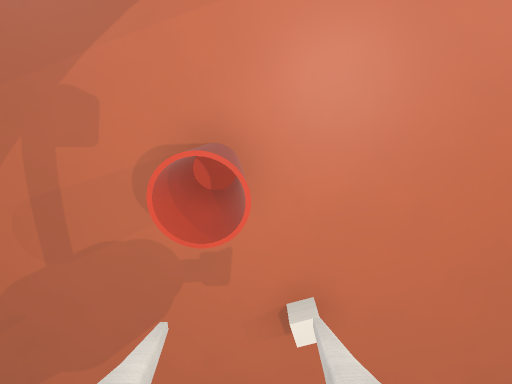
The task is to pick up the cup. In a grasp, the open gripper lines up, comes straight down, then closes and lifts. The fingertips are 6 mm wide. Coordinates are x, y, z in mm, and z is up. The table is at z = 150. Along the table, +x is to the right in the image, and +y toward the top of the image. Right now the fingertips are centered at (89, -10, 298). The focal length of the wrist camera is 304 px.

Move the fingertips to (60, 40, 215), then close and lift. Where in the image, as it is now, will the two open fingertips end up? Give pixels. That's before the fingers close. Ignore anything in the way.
(151, 182) and (254, 179)

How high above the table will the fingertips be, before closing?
65 mm

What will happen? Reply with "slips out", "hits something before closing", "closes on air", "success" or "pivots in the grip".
success
